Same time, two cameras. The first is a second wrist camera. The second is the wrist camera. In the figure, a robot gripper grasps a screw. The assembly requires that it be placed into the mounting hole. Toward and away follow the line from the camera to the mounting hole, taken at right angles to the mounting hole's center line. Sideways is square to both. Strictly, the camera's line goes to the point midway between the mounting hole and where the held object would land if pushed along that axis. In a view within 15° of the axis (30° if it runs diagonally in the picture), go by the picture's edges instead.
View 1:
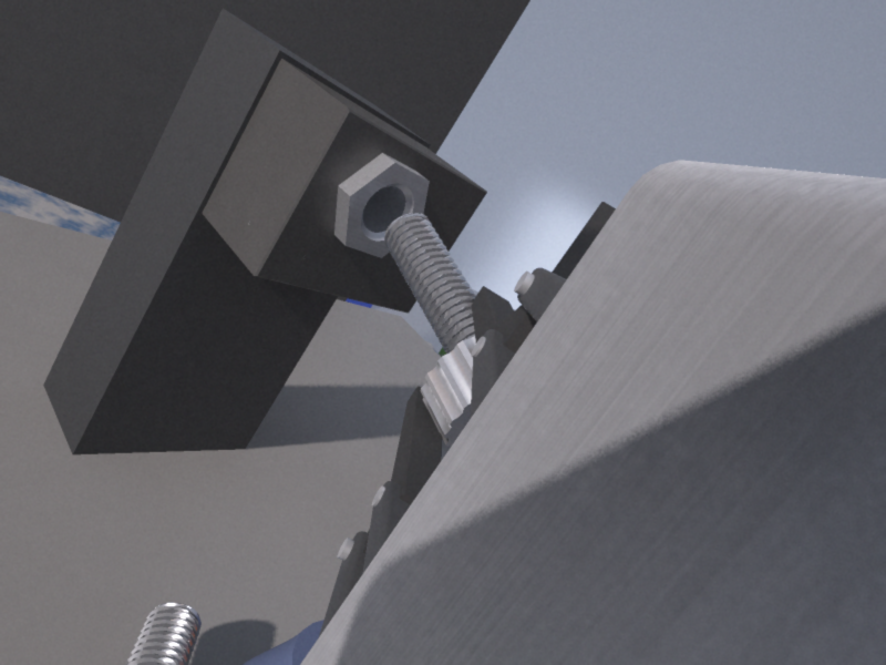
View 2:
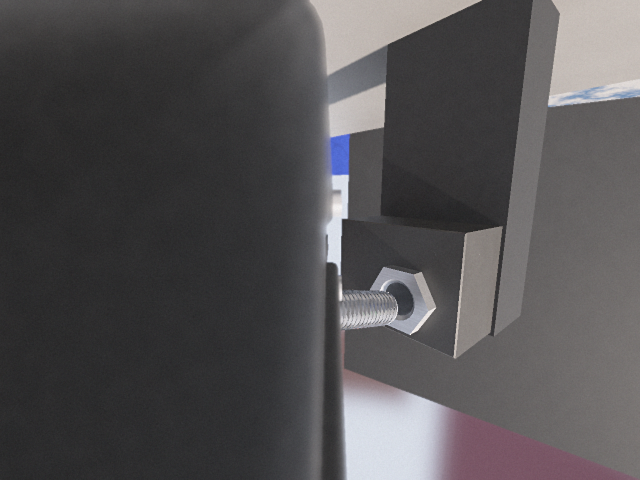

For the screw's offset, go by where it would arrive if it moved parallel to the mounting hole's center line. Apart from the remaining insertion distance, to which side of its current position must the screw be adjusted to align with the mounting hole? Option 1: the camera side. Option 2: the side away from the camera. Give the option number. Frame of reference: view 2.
2
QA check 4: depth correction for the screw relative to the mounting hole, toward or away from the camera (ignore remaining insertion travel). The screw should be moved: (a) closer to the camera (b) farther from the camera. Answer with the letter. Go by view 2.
b
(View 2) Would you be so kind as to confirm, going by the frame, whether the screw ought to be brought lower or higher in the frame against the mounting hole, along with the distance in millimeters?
Higher, 1.3 mm
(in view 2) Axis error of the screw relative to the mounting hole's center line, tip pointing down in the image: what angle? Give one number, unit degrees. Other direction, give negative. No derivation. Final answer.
+10
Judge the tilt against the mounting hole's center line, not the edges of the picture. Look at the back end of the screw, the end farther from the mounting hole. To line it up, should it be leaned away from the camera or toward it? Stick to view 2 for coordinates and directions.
Away
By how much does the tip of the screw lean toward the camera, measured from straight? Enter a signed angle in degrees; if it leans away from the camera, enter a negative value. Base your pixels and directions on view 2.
-10°
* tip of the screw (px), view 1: [406, 230]
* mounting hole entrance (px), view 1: [388, 212]
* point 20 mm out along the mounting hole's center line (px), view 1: [424, 244]
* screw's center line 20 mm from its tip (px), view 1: [433, 276]
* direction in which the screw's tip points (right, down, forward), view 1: [-0.43, -0.76, 0.49]
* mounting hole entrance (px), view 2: [396, 299]
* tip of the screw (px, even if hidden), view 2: [383, 307]
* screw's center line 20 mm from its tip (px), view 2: [357, 308]
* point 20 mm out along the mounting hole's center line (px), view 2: [370, 309]
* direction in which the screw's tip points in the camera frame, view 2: [0.71, 0.14, 0.69]
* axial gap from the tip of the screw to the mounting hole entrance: 12.9 mm
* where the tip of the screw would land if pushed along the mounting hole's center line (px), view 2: [400, 301]
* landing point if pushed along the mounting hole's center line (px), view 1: [383, 210]
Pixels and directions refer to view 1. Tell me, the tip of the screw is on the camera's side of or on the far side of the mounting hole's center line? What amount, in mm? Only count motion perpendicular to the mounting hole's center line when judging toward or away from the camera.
2.3 mm to the camera's side
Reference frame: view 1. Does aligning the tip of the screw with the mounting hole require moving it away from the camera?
yes
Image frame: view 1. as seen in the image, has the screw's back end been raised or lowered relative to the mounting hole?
it's been lowered.
